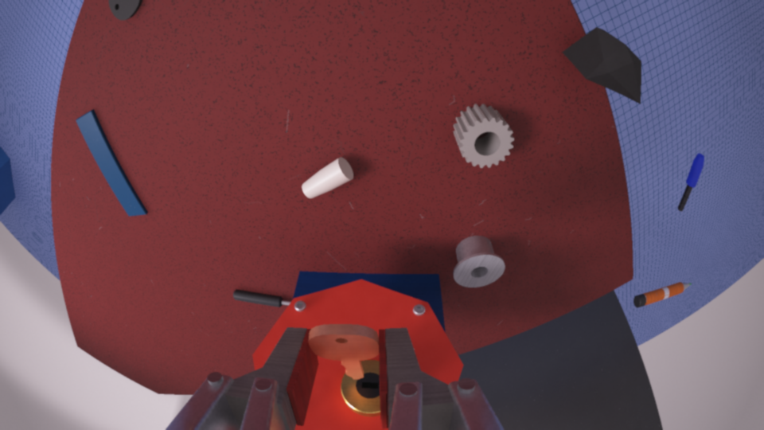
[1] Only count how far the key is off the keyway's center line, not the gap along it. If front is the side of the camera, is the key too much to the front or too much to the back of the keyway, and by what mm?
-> Too much to the back, 3.2 mm.
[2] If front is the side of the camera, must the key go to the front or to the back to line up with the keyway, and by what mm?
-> To the front, 3.2 mm.
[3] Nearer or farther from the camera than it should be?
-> farther
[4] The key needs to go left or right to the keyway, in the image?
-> Right
